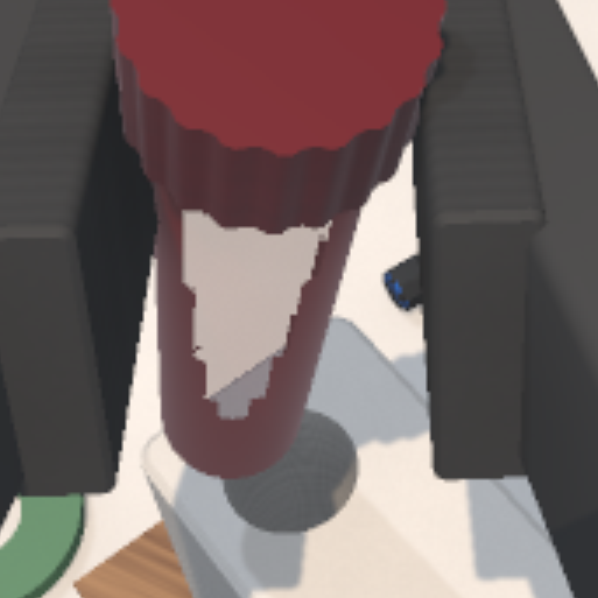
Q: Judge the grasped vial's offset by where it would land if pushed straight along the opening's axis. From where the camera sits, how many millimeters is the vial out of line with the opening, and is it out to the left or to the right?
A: 5.3 mm, to the left

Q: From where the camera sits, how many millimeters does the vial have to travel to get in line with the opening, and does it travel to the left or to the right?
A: 5.3 mm, to the right

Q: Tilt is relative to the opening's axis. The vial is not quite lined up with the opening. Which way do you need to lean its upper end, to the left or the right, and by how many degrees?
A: To the left, 6°

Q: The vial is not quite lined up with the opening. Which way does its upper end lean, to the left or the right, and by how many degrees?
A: To the right, 6°

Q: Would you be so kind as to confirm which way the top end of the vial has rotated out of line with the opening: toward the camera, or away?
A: Toward

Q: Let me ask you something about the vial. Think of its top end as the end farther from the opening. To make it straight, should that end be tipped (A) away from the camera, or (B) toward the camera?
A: A

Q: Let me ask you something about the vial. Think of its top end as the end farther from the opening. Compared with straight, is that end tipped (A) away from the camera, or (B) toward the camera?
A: B
